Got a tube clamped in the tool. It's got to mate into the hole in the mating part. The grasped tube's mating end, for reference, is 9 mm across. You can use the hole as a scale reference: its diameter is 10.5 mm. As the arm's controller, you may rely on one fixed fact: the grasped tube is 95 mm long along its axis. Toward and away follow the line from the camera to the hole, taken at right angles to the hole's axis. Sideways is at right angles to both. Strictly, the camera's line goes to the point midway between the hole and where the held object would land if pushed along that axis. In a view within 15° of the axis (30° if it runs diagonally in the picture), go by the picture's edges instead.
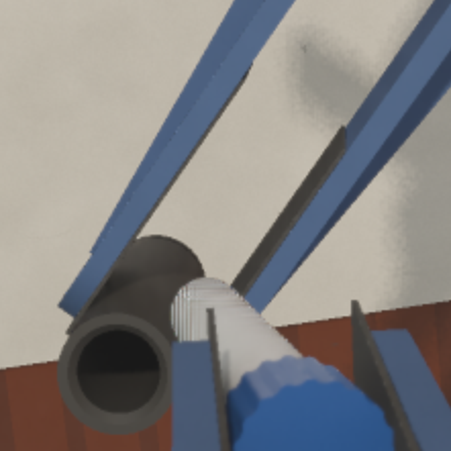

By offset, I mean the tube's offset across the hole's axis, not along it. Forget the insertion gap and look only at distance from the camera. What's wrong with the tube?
Too close to the camera.
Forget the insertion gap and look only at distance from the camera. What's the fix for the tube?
Move it away from the camera.
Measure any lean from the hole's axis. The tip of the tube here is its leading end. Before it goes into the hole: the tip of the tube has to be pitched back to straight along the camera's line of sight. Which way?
Toward the lens
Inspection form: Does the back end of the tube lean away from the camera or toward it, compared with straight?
The back end leans 11° toward the camera.
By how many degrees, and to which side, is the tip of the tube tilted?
5° to the left
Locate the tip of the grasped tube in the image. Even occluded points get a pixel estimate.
[206, 314]
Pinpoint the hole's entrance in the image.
[117, 374]
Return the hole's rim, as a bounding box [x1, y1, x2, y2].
[75, 332, 159, 416]
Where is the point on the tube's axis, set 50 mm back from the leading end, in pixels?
[247, 371]
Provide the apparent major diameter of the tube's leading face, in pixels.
68 px
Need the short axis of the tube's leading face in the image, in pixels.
65 px
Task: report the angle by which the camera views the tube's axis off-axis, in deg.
7 deg
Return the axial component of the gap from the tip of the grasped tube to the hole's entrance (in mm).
1.0 mm
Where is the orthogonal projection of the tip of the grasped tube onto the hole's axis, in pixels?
[116, 376]
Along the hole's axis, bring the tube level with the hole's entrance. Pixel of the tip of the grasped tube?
[207, 312]
